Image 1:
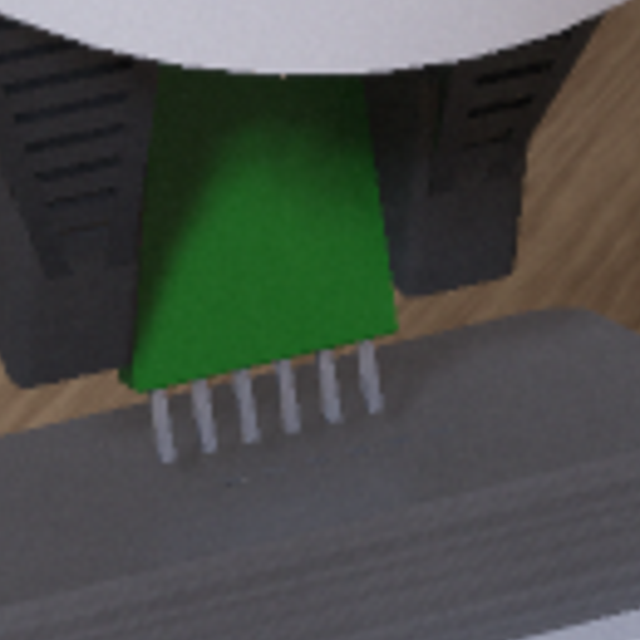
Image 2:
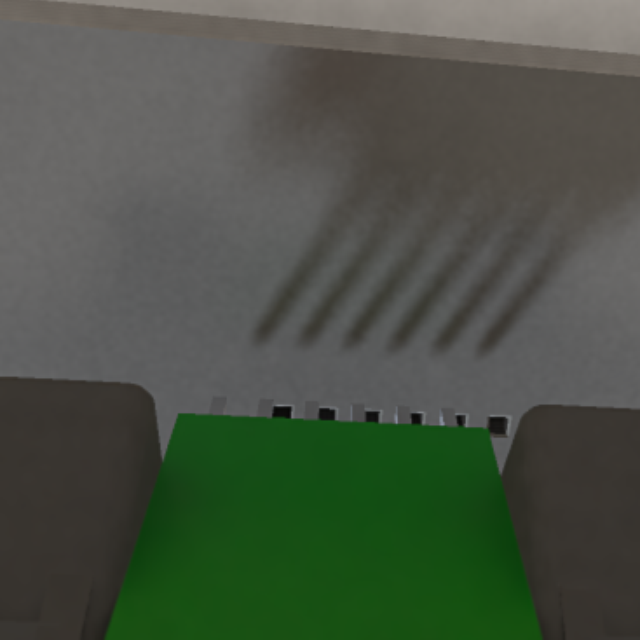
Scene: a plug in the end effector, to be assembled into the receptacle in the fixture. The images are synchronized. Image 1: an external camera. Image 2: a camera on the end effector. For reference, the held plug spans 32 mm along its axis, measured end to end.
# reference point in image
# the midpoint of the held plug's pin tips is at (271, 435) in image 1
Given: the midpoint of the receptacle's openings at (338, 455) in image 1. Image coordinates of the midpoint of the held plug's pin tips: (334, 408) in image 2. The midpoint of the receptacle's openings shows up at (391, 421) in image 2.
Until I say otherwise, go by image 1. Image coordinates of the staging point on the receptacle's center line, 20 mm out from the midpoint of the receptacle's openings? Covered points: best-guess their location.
(304, 214)
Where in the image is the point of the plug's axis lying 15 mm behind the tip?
(244, 253)
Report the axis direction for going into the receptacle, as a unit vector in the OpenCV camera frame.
[0.12, 0.98, 0.16]
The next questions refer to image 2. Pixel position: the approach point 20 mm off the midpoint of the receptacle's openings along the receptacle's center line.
(402, 566)
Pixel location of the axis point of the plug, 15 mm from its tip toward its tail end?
(331, 510)
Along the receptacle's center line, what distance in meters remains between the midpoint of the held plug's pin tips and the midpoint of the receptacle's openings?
0.0024 m
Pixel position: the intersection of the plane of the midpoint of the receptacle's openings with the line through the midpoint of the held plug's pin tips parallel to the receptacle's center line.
(335, 395)
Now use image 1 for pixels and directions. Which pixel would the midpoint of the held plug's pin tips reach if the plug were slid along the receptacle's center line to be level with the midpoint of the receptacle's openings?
(275, 463)
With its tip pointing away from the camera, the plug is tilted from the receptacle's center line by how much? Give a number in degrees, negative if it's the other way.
-1
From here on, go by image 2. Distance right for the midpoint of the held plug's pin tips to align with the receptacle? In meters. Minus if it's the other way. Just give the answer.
0.0044
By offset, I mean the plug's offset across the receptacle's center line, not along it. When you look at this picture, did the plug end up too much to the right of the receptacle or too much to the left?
left
